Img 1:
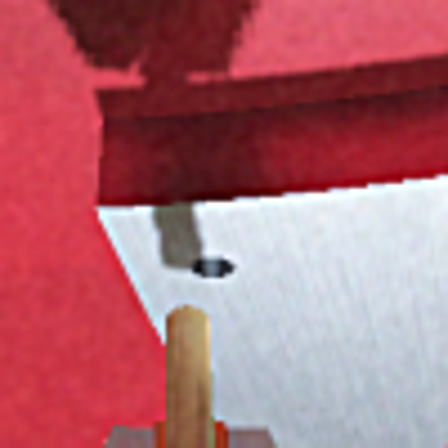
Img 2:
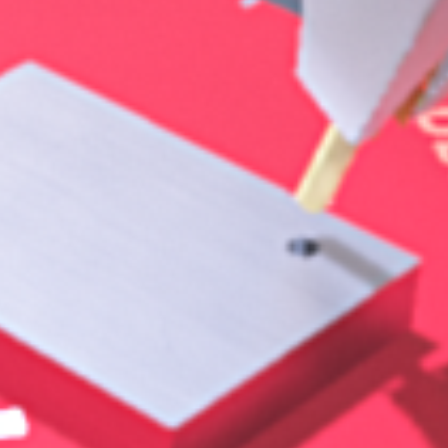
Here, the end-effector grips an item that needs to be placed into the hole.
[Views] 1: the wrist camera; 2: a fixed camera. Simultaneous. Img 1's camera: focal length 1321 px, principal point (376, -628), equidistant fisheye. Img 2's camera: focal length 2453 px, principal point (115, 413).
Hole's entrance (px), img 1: (212, 267)
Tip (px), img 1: (187, 321)
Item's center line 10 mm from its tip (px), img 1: (189, 388)
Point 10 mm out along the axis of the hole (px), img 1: (213, 356)
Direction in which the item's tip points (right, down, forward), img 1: [-0.13, 0.02, 0.99]
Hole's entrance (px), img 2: (303, 247)
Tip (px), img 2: (312, 199)
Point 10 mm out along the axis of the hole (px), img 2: (309, 179)
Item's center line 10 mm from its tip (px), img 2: (337, 151)
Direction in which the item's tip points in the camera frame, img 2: [-0.24, 0.52, 0.82]
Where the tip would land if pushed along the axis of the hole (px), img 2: (308, 234)
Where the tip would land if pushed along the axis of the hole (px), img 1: (187, 275)

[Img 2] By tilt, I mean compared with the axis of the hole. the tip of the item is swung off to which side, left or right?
left

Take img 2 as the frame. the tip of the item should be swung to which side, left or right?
right

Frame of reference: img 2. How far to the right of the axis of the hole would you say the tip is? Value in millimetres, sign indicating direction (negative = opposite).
1

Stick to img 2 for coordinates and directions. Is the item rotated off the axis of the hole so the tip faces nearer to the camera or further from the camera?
Further

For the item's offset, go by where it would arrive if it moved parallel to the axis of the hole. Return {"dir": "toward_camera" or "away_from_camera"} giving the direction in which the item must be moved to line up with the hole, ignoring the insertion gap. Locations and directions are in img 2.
{"dir": "toward_camera"}

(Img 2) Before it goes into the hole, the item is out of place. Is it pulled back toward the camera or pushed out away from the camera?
Pushed out

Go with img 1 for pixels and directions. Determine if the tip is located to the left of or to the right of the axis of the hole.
Left

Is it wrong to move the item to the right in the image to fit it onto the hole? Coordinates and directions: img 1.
No
